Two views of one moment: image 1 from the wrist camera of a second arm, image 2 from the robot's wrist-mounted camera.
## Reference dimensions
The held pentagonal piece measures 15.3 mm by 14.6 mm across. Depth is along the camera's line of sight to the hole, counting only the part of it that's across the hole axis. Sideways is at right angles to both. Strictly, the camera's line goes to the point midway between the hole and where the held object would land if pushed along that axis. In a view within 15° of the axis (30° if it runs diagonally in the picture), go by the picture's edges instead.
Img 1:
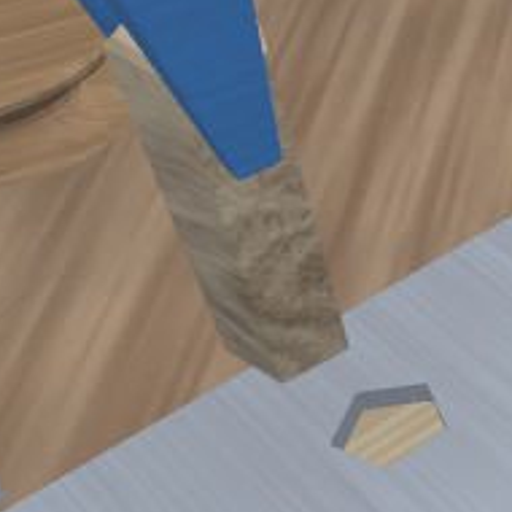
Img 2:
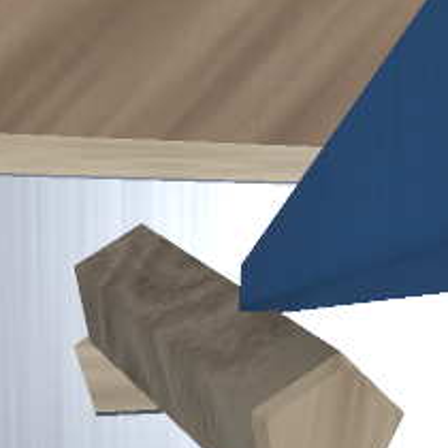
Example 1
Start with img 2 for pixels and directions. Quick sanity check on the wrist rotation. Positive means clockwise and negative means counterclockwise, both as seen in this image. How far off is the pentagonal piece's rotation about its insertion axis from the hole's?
3.2°
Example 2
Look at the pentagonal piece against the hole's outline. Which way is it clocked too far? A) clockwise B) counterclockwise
A
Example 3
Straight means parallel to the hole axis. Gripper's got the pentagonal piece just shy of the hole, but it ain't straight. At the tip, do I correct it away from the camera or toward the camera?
Away
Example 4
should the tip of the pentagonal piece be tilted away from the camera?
yes
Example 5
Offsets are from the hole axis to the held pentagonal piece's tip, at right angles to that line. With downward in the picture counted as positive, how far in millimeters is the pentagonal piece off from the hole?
-9 mm
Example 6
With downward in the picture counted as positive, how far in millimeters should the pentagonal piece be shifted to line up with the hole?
+9 mm
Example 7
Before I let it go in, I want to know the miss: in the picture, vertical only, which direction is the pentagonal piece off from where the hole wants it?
Up
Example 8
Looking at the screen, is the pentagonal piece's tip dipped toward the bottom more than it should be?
No
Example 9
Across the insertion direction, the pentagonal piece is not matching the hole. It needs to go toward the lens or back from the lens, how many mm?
Back from the lens, 7 mm.
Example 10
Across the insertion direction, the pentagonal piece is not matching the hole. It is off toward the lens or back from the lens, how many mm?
Toward the lens, 7 mm.
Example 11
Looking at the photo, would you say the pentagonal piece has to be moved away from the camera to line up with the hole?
Yes
